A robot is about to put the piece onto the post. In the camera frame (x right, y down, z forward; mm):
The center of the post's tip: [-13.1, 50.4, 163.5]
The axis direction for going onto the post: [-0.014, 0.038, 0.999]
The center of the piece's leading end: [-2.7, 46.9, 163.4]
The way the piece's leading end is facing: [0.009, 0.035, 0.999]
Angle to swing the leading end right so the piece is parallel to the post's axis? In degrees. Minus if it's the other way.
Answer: -1
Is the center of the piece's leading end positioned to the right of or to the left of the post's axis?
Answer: Right
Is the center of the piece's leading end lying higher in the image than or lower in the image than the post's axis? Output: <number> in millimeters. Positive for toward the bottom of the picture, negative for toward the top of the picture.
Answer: -3.6
